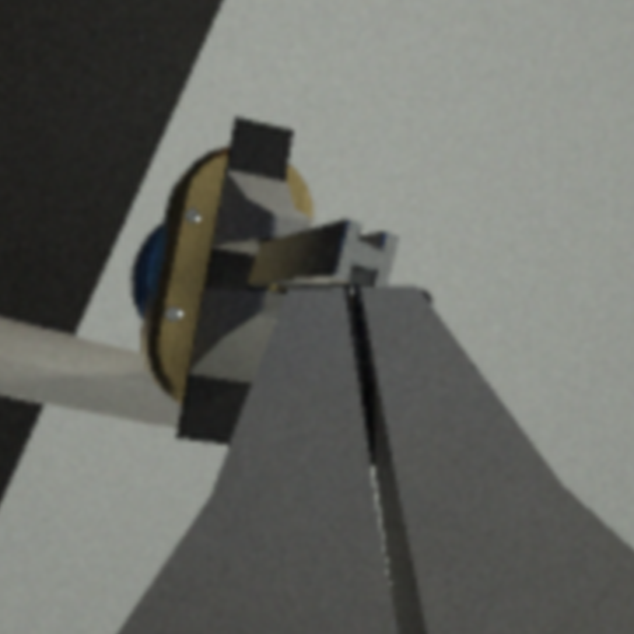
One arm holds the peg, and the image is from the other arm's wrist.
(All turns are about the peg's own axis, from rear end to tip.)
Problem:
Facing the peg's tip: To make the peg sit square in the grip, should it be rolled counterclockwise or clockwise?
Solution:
counterclockwise
